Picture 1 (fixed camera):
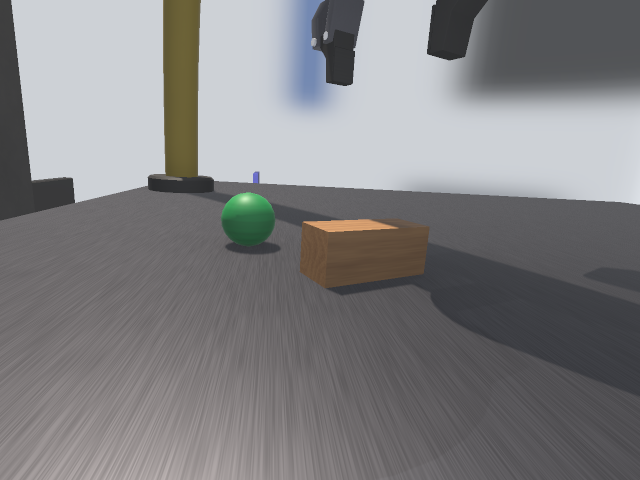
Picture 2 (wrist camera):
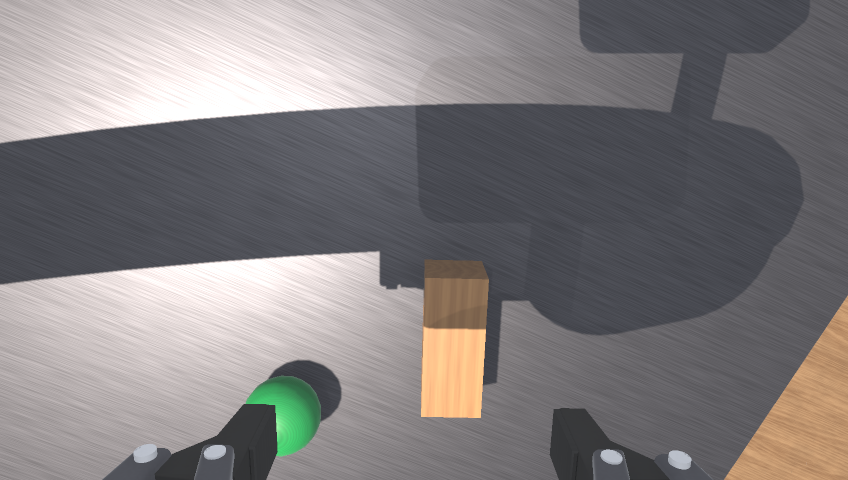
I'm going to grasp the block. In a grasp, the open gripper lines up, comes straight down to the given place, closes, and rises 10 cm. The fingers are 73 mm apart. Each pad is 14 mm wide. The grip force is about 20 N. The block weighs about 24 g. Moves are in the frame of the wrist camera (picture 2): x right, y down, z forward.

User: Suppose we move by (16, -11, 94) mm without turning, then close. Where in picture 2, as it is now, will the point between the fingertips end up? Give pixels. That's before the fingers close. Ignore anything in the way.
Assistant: (454, 330)

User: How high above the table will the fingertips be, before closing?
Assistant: 9 mm

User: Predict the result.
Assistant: It's held firmly, and lifts cleanly.

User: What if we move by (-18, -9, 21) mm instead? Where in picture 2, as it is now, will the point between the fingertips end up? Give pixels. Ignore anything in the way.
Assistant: (357, 377)

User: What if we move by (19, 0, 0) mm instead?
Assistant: (485, 429)
